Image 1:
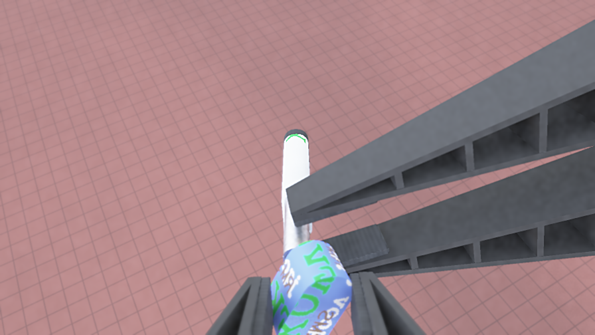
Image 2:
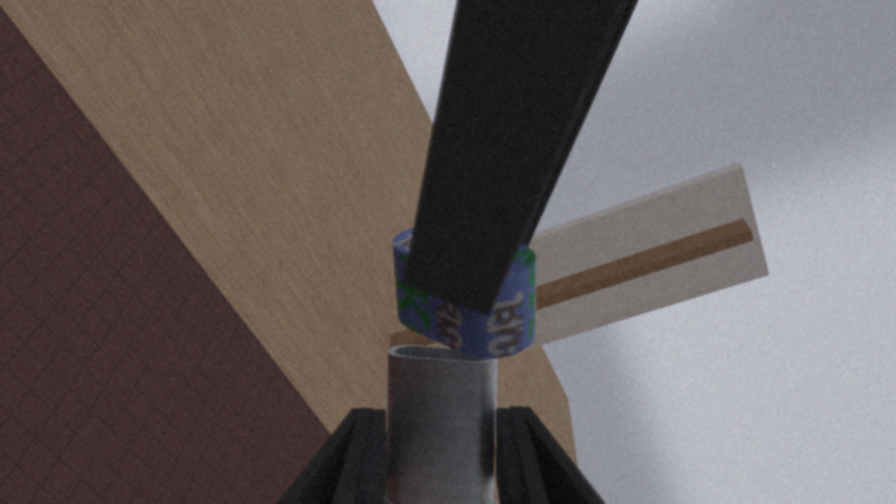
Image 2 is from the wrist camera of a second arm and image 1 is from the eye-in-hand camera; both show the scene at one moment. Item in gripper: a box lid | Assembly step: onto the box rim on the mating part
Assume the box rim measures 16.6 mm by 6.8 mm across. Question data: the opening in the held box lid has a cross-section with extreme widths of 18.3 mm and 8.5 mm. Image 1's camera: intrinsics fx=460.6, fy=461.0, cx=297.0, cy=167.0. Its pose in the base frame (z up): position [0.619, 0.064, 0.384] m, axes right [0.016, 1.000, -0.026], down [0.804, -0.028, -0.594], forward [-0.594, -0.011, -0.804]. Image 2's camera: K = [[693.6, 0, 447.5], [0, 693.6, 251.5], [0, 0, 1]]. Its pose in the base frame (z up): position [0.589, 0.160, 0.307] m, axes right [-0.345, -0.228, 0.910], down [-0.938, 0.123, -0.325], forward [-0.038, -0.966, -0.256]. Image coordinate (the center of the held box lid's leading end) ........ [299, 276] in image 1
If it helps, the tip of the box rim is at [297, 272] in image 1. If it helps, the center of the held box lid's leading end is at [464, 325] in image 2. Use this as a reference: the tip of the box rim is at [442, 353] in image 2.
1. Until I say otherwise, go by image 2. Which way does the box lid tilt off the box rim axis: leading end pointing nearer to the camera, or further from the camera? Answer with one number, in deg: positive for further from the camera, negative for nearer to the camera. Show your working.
If it were straight, the box lid would be seen about 76° from end-on
It's seen about 60° from end-on
Its rear end leans 76 - 60 = 16° nearer to the camera, so its leading end points further from the camera
Answer: 16
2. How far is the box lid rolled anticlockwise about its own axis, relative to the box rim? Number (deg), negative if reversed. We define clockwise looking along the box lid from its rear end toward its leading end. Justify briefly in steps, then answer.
Across its leading end, its midline runs from [411, 303] to [525, 350]
Matched to the box rim, that would run from [391, 320] to [540, 330]
So it's rolled about 31° clockwise
Answer: -31
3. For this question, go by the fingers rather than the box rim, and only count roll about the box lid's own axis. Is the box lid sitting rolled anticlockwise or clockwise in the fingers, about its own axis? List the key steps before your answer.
Across its leading end, its midline runs from [411, 303] to [525, 350]
Square in the fingers, that would run from [391, 320] to [540, 330]
So it's rolled about 31° clockwise
Answer: Clockwise
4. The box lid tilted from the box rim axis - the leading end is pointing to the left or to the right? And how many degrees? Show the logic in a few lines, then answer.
Leading end at [464, 325]
10 mm back along its center line: [462, 263]
If it were straight, that would be at [465, 258]
The difference has a component of 3.6 px to the left
At about 6.97 px/mm, that's 3.6 / 6.97 = 0.5 mm
Its rear end leans asin(0.5 / 10) = 3° that way, so its leading end points to the right
Answer: Right, 3°
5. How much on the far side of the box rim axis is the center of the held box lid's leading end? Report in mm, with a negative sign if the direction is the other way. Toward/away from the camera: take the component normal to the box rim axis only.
-1.2
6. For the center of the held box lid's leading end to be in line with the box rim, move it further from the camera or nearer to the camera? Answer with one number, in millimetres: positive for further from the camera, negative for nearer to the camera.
1.2
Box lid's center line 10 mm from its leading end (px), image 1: [312, 307]
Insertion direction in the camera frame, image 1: [0.00, -0.52, 0.85]
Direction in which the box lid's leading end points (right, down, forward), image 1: [-0.29, -0.49, 0.83]
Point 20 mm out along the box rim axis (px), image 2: [445, 220]
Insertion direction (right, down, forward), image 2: [-0.02, 0.99, 0.13]
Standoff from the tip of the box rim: 4.7 mm
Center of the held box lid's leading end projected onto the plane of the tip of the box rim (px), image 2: [463, 356]
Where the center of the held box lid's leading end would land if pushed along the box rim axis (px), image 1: [299, 262]
